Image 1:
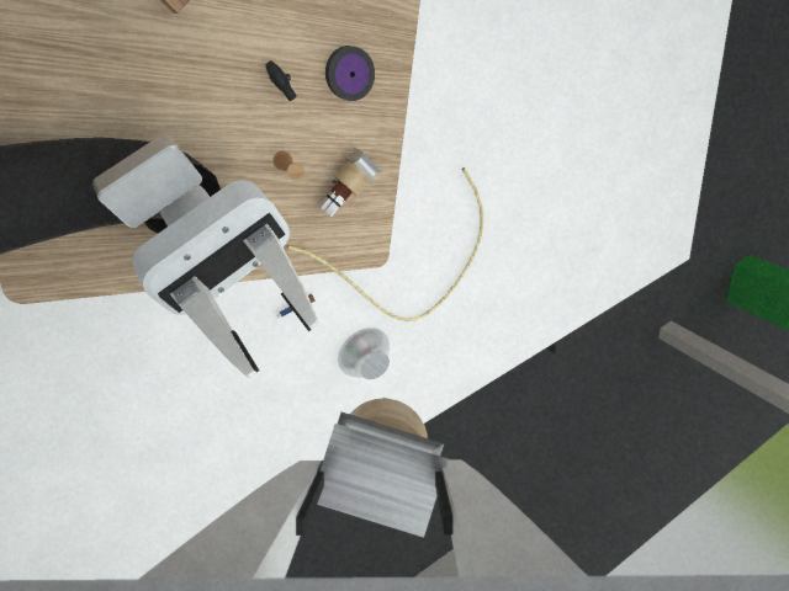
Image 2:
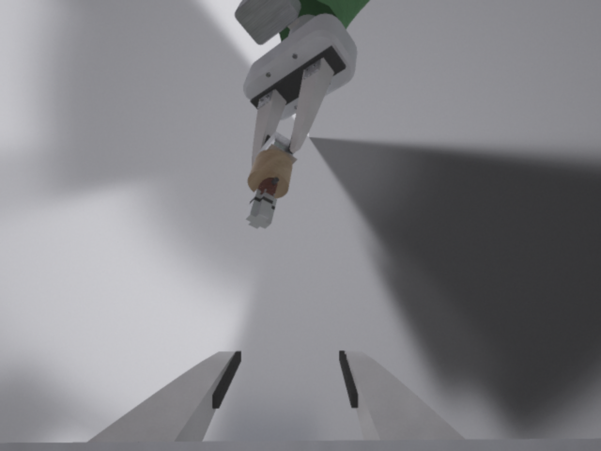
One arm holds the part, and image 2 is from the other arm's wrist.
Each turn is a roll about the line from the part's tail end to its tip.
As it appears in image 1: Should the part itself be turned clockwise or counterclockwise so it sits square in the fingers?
Counterclockwise
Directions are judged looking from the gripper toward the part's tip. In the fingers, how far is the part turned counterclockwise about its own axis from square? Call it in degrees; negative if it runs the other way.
-17.6
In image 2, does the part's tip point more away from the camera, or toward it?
Toward
